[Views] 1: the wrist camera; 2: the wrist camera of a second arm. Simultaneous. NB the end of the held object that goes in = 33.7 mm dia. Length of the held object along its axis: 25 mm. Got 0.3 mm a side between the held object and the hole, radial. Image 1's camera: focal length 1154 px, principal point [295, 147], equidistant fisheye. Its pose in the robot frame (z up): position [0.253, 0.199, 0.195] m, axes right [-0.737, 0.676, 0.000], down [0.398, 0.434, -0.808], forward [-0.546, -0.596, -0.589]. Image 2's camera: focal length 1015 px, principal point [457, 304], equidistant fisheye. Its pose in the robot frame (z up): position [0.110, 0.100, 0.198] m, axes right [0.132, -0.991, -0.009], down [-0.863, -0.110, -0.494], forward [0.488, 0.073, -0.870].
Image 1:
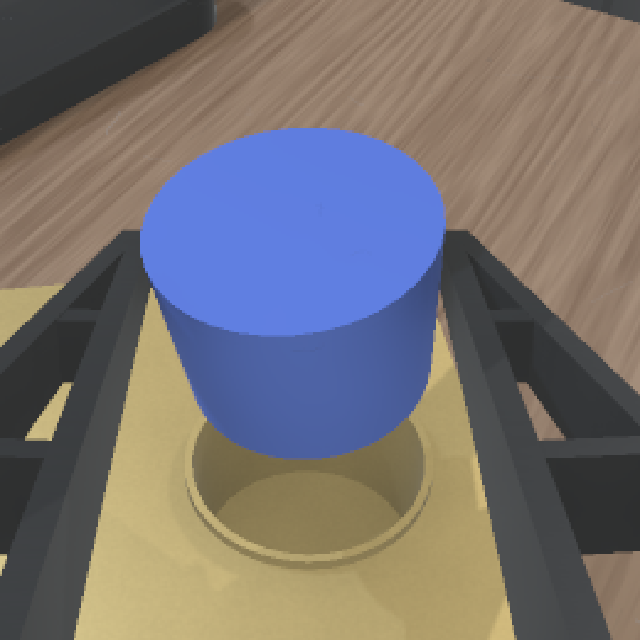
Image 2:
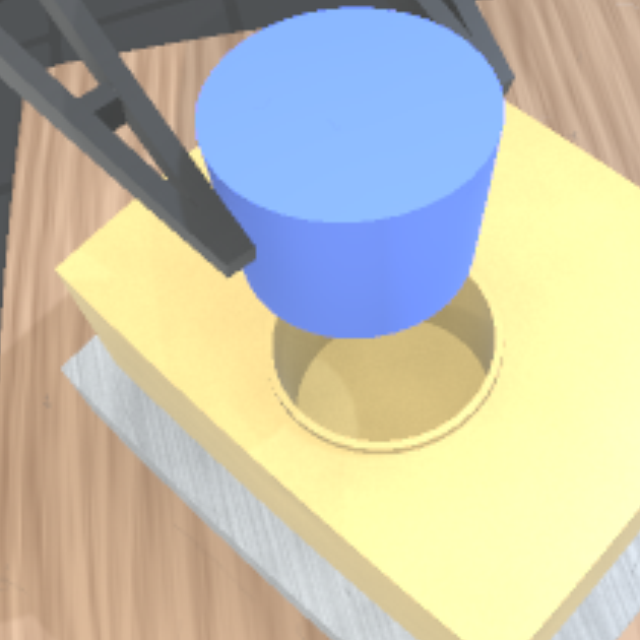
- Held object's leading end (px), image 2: [357, 239]
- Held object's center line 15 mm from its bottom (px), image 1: [299, 282]

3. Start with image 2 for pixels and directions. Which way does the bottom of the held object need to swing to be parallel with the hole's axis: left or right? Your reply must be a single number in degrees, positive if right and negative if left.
3.7

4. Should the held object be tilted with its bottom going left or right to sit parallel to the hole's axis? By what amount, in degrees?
3.7° right
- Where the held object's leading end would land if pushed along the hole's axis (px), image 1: [309, 473]

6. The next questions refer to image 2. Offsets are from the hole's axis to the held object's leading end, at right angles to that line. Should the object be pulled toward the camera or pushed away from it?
pulled

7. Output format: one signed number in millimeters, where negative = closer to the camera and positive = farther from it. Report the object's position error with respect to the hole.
2.4
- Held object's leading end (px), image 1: [310, 362]
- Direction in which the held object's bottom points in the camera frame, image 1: [0.10, 0.78, 0.62]
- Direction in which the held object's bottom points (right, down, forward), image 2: [-0.04, 0.57, 0.82]

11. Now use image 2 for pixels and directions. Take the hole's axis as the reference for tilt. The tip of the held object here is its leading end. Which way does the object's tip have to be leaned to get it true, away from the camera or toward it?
Away

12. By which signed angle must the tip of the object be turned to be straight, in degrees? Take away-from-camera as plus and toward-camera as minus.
+4.9°
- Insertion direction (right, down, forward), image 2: [0.01, 0.49, 0.87]
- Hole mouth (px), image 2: [383, 337]
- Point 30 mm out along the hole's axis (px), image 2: [365, 227]
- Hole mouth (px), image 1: [308, 458]
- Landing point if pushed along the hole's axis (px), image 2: [371, 325]
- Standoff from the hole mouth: 23.8 mm
